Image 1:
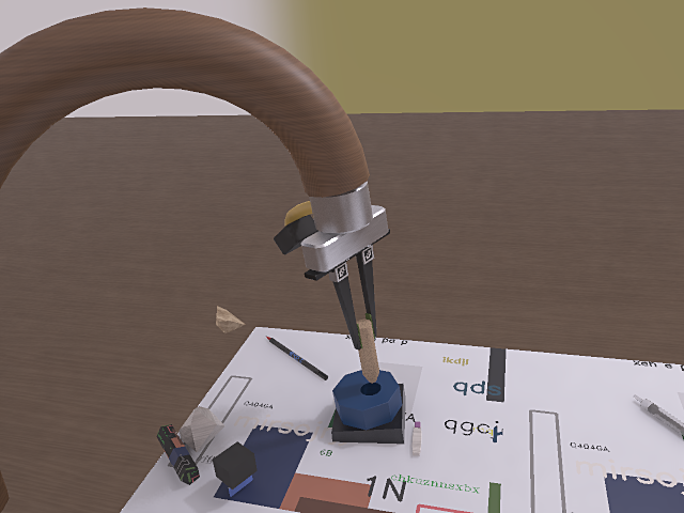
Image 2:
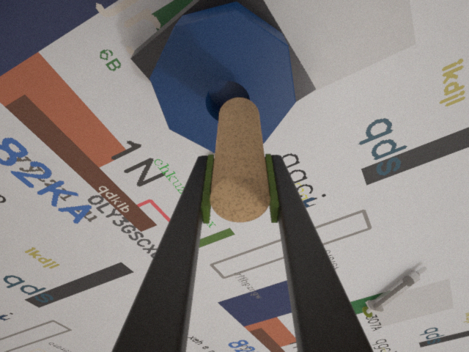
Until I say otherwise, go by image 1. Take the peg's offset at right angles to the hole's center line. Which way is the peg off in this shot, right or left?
It's off to the right.
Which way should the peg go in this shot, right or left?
It should go left.
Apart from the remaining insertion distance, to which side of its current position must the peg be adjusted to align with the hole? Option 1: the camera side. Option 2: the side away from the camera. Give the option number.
1
